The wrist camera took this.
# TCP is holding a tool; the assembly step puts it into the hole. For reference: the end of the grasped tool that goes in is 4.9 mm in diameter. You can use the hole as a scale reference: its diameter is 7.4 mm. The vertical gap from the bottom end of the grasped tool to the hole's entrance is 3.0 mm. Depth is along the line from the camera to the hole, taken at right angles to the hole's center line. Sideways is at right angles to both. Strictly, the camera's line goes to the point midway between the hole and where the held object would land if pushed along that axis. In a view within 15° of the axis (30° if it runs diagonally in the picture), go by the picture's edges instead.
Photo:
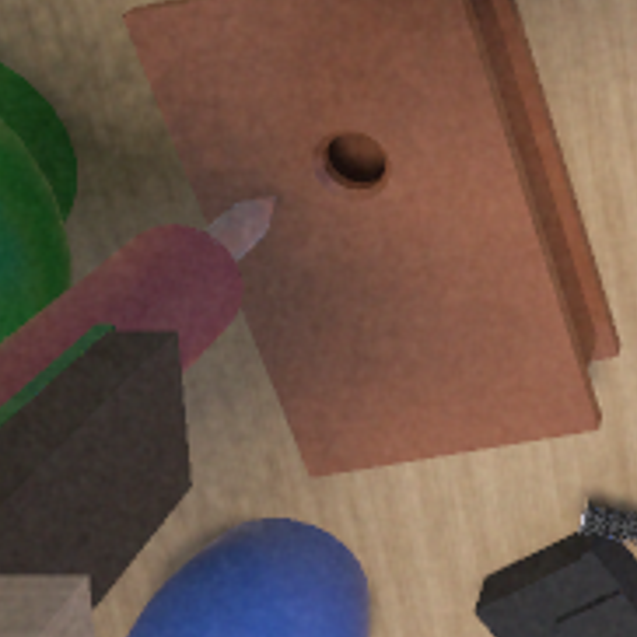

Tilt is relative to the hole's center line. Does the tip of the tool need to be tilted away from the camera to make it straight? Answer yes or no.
no
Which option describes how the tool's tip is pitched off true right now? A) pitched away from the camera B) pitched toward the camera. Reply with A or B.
A
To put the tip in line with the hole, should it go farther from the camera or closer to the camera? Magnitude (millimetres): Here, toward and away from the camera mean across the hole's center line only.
7 mm closer
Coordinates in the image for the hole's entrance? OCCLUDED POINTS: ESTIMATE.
[351, 166]
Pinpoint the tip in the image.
[272, 198]
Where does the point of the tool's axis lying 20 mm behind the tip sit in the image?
[195, 269]
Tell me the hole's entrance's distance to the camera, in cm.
17.1 cm
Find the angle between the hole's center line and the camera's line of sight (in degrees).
34
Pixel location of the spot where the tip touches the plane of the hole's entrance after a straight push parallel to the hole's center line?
[282, 185]
